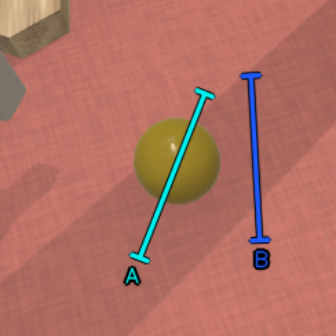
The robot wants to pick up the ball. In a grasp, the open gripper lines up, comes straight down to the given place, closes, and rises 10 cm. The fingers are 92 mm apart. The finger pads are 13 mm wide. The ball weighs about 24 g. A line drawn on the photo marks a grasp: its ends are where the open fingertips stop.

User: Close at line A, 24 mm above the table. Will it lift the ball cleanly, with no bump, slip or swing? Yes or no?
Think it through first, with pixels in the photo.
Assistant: Open fingertips: (139, 257) and (204, 93)
Way in: clear.
The fingers overlap it by 18 mm from their tips.
Width at the pads: 40 mm
Once gripped, the pads press on it about 10° from head-on.
Weight: about 24 g
Center of mass: (177, 161), 1 mm horizontally from the middle of where it's gripped
The pads can hold that.
Answer: Yes
